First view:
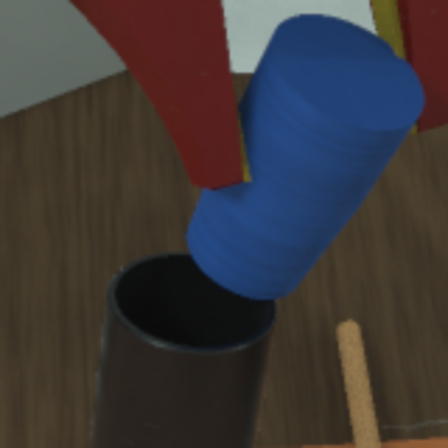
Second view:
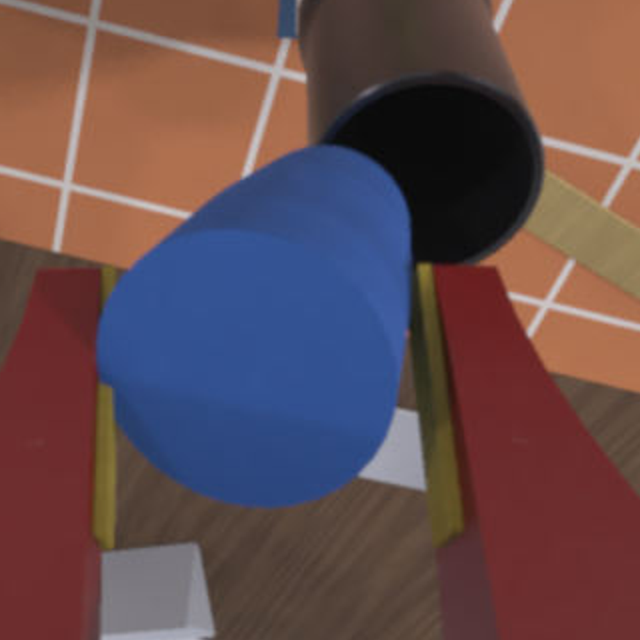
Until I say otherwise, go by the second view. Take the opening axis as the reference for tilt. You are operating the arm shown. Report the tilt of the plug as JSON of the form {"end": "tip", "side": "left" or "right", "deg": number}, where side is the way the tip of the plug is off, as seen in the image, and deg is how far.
{"end": "tip", "side": "right", "deg": 9}

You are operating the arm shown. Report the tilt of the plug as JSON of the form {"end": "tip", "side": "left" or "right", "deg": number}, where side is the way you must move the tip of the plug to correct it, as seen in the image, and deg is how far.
{"end": "tip", "side": "left", "deg": 9}

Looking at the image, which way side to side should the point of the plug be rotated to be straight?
Left

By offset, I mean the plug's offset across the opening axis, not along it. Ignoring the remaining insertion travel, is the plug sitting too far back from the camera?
Yes.

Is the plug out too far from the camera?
Yes

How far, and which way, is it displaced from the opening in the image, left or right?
13.4 mm left

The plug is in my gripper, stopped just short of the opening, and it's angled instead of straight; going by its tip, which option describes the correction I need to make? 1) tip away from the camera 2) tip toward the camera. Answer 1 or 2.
2

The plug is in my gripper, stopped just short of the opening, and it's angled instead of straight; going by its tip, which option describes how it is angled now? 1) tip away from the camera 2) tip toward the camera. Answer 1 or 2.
1
